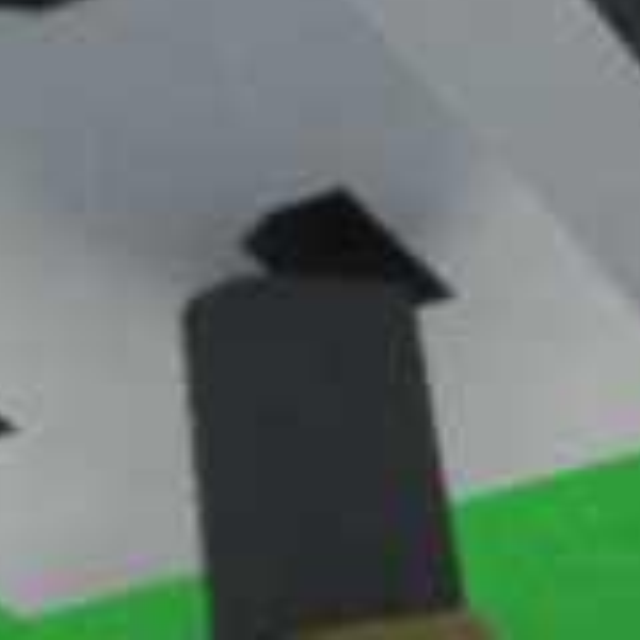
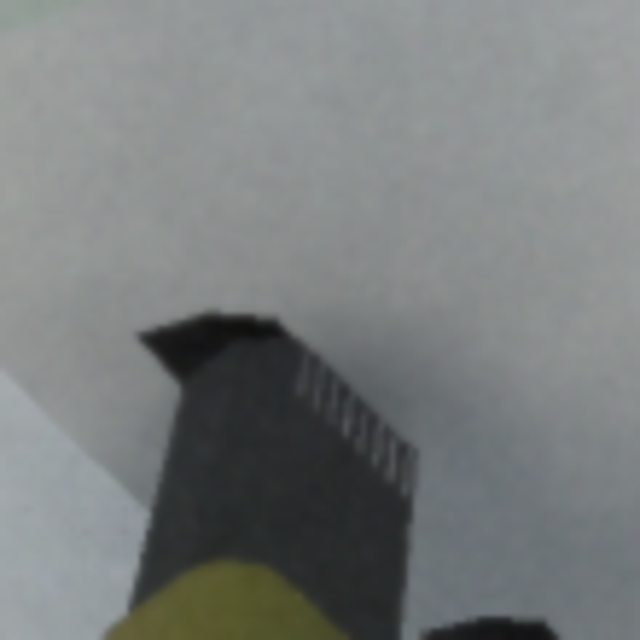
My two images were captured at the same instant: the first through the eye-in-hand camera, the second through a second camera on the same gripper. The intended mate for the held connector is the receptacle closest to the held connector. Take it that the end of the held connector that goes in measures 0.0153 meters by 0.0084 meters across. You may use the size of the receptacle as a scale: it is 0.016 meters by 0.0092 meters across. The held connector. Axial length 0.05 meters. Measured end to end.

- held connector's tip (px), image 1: (284, 295)
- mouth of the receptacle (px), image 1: (341, 262)
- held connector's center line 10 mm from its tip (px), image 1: (307, 479)
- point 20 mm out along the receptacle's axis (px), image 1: (351, 624)
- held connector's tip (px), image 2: (312, 424)
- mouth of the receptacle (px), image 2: (256, 382)
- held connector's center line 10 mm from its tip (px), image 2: (290, 568)
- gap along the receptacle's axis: 2.3 mm
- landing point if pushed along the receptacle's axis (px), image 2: (312, 388)
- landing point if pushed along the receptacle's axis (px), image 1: (284, 260)
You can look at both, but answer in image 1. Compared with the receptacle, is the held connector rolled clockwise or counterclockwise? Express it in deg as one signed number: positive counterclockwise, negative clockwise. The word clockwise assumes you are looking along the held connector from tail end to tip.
18
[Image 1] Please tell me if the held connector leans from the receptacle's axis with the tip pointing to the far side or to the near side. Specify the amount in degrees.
near side, 15 degrees
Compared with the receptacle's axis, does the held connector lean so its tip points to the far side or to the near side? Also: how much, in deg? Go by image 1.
near side, 15 degrees
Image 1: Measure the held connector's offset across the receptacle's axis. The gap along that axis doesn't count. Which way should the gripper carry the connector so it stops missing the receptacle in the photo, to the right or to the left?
It should carry it to the right.
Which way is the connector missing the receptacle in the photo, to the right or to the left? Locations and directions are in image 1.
It's missing it to the left.
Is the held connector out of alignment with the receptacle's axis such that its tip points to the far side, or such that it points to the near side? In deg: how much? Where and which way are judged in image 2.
far side, 15 degrees
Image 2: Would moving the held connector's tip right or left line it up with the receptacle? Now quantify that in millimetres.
left, 3.7 mm
